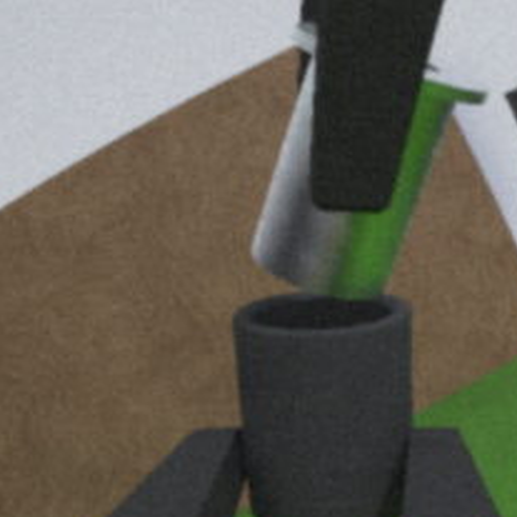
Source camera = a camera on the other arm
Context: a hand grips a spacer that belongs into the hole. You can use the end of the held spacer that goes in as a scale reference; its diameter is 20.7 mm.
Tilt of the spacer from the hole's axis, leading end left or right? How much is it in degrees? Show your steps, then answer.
Leading end at (319, 266)
10 mm back along its center line: (340, 204)
If it were straight, that would be at (316, 199)
The difference has a component of 23.2 px right
At about 6.99 px/mm, that's 23.2 / 6.99 = 3.3 mm
Its rear end leans asin(3.3 / 10) = 19° that way, so its leading end points left
=> 19 degrees left

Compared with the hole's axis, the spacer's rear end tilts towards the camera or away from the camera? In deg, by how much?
10 degrees towards

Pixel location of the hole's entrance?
(321, 308)

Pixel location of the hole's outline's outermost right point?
(392, 305)

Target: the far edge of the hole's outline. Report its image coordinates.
(320, 292)

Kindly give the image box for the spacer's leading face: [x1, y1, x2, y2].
[251, 237, 385, 299]

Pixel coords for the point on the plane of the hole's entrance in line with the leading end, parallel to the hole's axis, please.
(320, 305)

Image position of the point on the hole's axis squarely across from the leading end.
(319, 269)
